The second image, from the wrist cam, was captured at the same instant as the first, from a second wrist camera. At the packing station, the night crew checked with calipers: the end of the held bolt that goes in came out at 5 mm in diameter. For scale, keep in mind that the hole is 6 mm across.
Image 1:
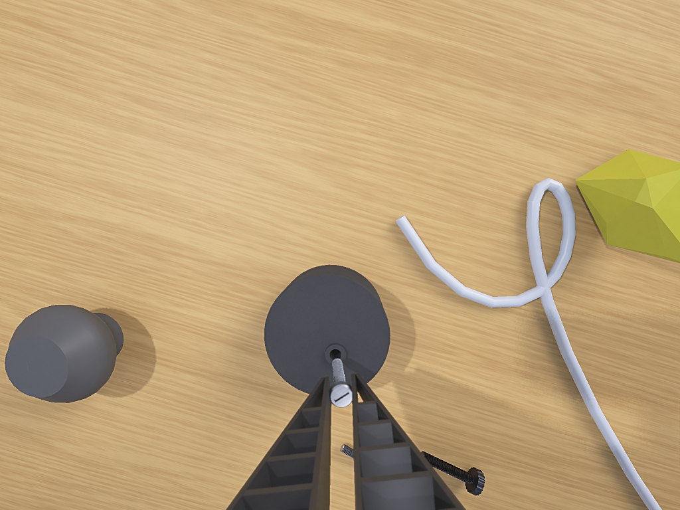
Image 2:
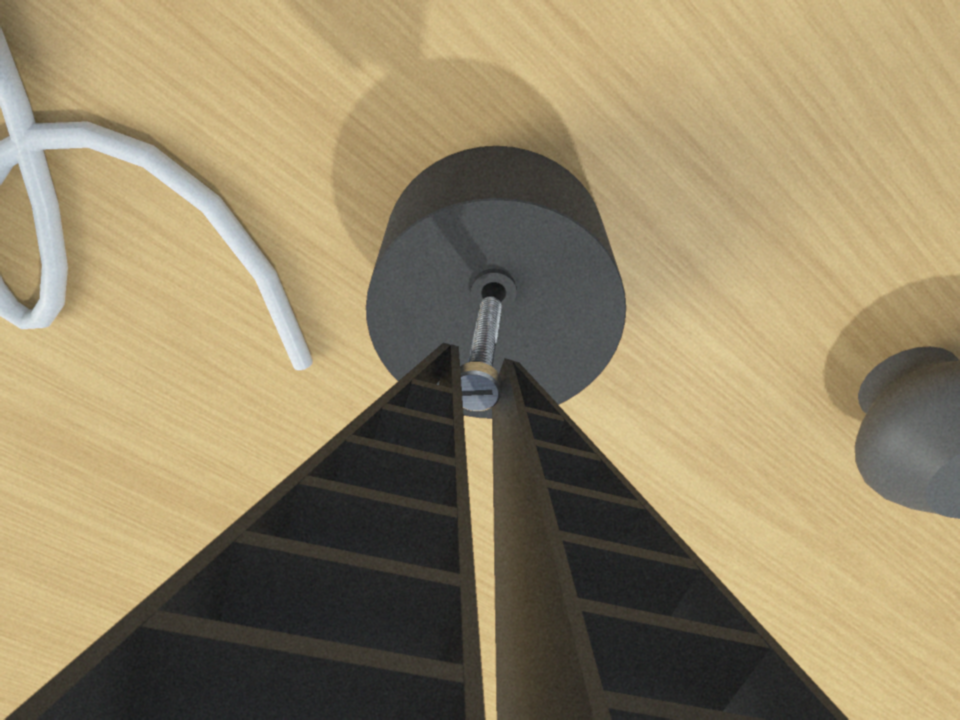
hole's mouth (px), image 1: (335, 354)
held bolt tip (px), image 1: (337, 363)
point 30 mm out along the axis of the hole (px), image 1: (332, 383)
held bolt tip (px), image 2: (490, 305)
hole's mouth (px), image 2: (493, 293)
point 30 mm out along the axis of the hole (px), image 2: (494, 369)
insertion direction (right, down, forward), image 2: [0.01, -0.59, 0.81]
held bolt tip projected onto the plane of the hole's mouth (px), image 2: (490, 288)
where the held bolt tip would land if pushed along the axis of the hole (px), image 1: (337, 356)

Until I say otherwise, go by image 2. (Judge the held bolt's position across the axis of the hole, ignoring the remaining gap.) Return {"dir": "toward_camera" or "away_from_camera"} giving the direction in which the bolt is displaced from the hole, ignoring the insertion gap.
{"dir": "toward_camera"}

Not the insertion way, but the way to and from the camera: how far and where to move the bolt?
1.3 mm farther from the camera
